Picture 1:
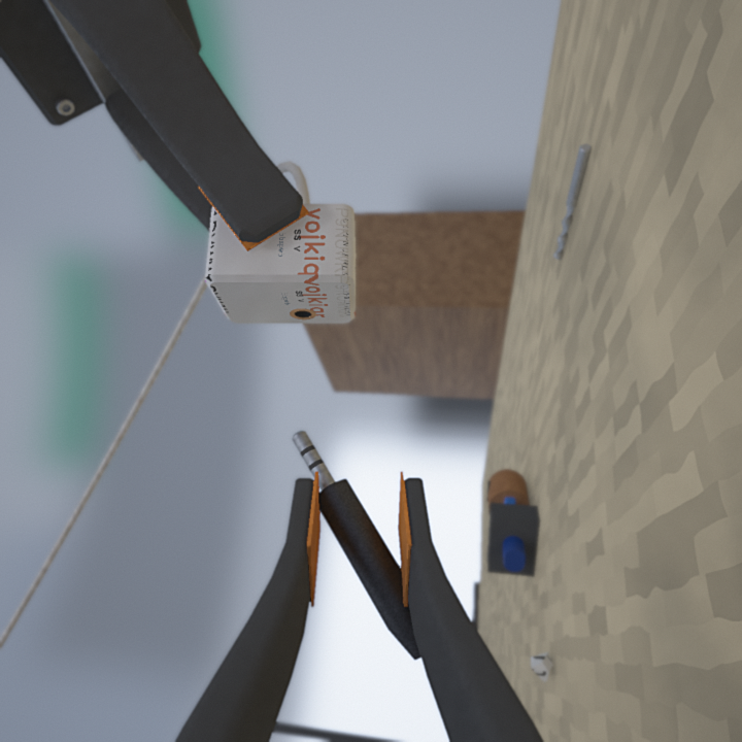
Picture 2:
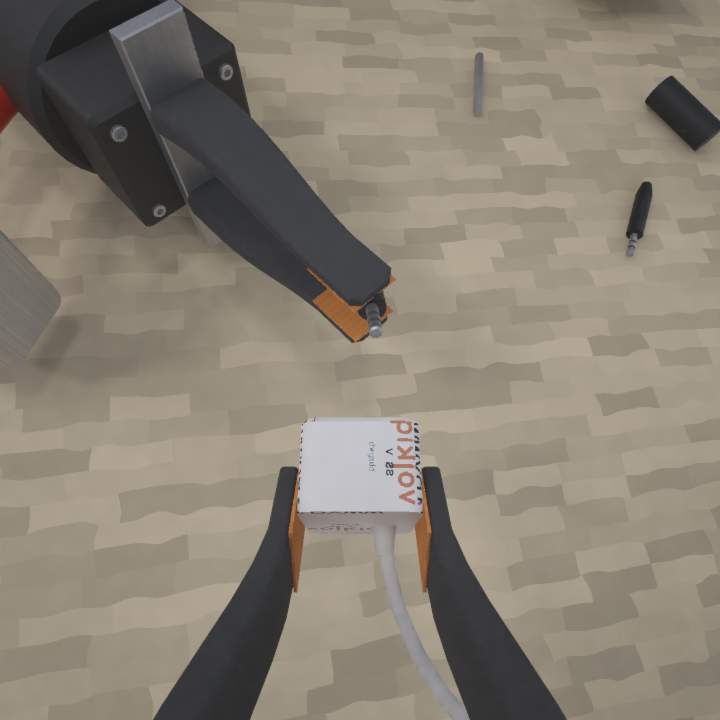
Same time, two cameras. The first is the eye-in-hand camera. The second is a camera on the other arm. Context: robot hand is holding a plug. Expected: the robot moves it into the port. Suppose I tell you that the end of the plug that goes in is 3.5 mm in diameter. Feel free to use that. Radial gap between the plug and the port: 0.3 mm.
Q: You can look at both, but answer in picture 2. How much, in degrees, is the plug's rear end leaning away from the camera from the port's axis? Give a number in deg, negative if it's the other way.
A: 31
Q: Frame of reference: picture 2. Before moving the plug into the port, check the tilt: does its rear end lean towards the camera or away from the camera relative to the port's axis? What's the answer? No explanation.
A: Away
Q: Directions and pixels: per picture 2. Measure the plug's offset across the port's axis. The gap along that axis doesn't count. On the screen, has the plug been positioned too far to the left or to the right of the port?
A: It has been positioned too far to the left.
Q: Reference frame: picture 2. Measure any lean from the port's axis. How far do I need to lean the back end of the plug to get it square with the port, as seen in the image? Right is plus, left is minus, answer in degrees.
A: 5°
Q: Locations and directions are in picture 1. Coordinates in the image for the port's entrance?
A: (302, 314)
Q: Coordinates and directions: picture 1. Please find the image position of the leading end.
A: (297, 433)
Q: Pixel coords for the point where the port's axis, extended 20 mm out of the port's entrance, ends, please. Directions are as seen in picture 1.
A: (299, 396)
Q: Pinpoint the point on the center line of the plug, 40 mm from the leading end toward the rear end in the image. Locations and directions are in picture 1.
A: (398, 604)
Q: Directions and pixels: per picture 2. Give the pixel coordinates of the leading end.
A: (376, 333)
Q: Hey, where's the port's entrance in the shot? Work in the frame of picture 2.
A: (382, 443)
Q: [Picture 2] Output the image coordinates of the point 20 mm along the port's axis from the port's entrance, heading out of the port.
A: (381, 364)
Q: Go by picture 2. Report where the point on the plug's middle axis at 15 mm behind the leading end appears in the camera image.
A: (371, 306)
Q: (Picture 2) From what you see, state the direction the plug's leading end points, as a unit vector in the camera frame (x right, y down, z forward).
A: [0.06, 0.54, -0.84]
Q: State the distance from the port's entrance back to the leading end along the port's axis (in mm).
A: 28.7 mm
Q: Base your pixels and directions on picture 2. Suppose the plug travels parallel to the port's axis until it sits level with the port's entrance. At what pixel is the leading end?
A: (377, 443)
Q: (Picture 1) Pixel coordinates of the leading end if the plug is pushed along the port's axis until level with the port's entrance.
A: (302, 312)
